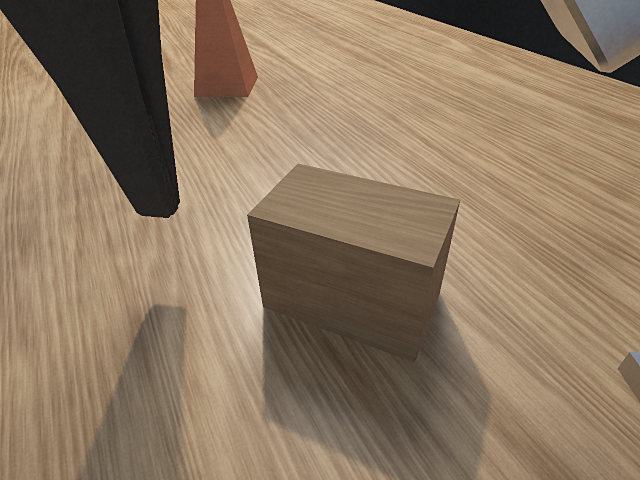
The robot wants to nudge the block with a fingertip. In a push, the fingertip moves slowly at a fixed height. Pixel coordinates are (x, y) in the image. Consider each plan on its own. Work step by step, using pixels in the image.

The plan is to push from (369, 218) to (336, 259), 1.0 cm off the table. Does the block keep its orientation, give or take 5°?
Center of mass: (353, 257)
Looking along the push, its line passes 1.2 cm right of the center of mass.
Pushing on the right turns it counterclockwise.
Answer: No.

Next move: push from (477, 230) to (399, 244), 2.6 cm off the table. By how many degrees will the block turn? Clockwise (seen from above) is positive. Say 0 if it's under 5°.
Center of mass: (353, 257)
The line of the push goes through the center of mass.
The fingertip meets that side 51° from head-on, so it slides along it, and the force ends up left of the center of mass.
That turns it clockwise.
Answer: 22

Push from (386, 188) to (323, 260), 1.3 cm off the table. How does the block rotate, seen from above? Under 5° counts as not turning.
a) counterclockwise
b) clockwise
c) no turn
Center of mass: (353, 257)
Looking along the push, its line passes 1.5 cm right of the center of mass.
Pushing on the right turns it counterclockwise.
Answer: a

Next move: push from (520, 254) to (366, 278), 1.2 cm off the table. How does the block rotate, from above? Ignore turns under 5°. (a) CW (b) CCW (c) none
Center of mass: (353, 257)
Looking along the push, its line passes 0.1 cm left of the center of mass.
The fingertip meets that side 46° from head-on, so it slides along it, and the force ends up left of the center of mass.
That turns it clockwise.
Answer: a

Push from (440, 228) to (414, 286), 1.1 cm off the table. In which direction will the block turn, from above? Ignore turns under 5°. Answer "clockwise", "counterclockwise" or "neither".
Center of mass: (353, 257)
Looking along the push, its line passes 2.3 cm left of the center of mass.
Pushing on the left turns it clockwise.
Answer: clockwise

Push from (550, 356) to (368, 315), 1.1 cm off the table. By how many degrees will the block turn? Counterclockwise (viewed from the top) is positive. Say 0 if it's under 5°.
Center of mass: (353, 257)
Looking along the push, its line passes 1.5 cm left of the center of mass.
Pushing on the left turns it clockwise.
Answer: -13
